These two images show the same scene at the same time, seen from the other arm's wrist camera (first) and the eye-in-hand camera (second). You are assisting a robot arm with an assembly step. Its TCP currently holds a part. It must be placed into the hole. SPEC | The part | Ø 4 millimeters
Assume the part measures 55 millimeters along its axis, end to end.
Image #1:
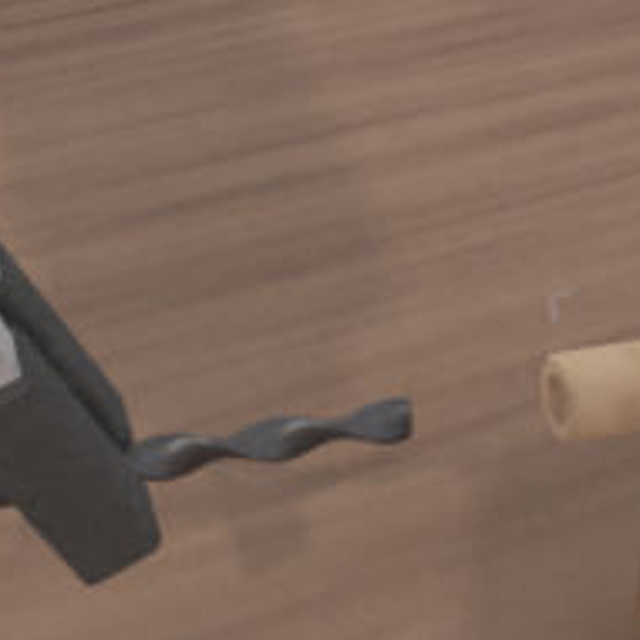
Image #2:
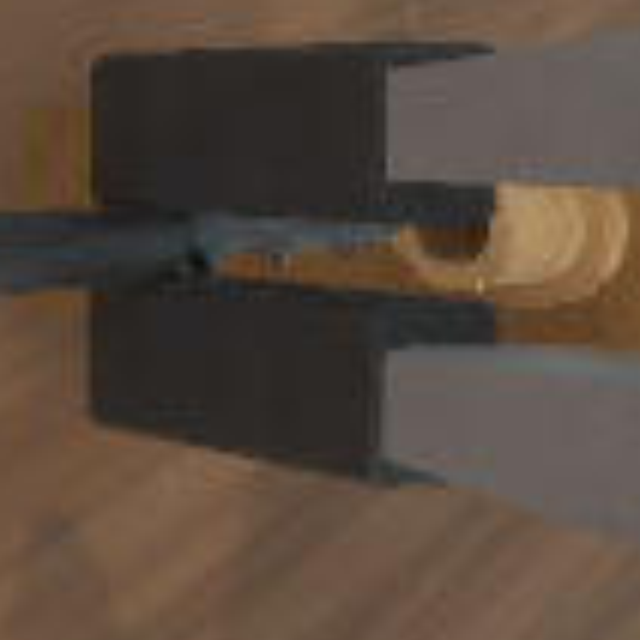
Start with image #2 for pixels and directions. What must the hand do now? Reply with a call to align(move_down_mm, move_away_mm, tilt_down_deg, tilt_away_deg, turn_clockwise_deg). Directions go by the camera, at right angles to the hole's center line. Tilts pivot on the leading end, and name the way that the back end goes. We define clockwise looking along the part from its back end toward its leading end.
align(0.6, 0.0, 0, 0, 0)
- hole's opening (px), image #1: (556, 399)
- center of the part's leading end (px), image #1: (409, 418)
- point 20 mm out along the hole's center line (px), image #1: (344, 433)
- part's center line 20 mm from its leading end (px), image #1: (187, 454)
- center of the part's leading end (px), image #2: (373, 227)
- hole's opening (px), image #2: (452, 231)
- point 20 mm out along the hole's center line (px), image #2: (335, 240)
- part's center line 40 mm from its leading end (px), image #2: (69, 249)
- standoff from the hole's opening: 13.8 mm
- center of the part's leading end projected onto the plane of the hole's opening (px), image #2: (451, 222)
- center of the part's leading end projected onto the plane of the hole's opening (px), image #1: (554, 395)
